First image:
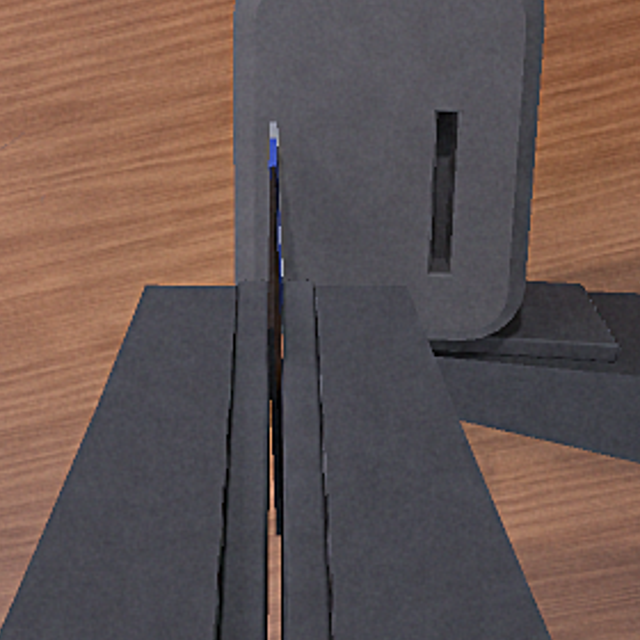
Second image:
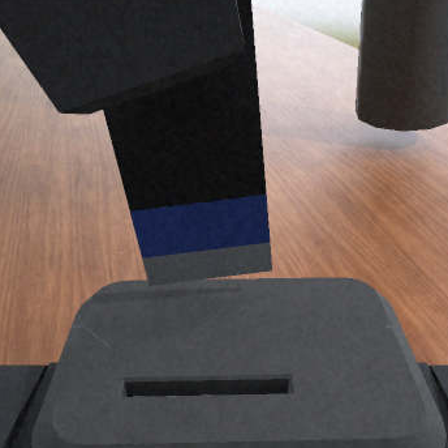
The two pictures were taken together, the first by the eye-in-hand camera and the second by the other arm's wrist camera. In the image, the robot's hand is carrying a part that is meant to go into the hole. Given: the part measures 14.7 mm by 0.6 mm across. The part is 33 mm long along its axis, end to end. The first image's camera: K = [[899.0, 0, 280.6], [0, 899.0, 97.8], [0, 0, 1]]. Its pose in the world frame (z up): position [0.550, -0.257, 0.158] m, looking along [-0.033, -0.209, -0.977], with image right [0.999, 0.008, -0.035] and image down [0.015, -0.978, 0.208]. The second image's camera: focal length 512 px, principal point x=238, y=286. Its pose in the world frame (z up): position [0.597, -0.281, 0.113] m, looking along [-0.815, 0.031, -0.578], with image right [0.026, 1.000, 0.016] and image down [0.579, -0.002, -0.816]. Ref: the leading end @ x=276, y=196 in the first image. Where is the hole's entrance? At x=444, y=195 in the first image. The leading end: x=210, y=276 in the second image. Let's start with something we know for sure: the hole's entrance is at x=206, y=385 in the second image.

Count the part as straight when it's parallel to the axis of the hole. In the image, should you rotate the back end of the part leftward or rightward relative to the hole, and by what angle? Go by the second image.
Rightward, 6.1°
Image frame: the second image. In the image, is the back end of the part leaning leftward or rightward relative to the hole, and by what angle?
Leftward, 6.1°
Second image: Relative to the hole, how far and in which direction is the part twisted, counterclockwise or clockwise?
It's twisted 2.1° counterclockwise.
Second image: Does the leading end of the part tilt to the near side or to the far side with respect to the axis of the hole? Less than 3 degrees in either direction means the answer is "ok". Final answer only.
ok
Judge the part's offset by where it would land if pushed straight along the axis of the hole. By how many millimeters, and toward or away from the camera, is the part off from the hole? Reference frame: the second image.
15.7 mm away from the camera.
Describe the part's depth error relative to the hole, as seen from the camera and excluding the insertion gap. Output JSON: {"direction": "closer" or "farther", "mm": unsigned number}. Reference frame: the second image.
{"direction": "farther", "mm": 15.7}
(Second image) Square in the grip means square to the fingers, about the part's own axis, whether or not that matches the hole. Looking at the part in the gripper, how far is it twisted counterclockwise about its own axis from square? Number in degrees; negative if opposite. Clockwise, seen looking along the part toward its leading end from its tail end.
2.1
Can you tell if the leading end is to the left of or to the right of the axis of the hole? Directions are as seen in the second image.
Right
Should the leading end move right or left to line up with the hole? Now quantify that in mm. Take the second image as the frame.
0.9 mm left
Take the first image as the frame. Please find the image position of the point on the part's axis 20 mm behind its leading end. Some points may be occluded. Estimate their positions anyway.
x=275, y=315
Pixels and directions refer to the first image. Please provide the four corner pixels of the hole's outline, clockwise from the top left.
x=437, y=112, x=459, y=112, x=450, y=274, x=430, y=273
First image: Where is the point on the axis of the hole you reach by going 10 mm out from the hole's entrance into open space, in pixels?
x=461, y=234
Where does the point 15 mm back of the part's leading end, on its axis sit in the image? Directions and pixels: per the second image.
x=190, y=158
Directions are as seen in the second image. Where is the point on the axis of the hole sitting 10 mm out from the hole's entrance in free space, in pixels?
x=202, y=301
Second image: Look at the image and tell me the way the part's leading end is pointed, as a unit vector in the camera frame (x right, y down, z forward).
[0.10, 0.79, 0.61]
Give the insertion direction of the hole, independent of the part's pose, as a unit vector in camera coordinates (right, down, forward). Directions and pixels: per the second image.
[0.00, 0.82, 0.58]
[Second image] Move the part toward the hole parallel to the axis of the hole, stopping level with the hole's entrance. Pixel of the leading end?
x=211, y=288
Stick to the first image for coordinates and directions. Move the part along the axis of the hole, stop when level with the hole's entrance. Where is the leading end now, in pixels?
x=276, y=190
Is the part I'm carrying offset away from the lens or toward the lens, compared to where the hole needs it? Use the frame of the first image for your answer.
It's offset toward the lens.
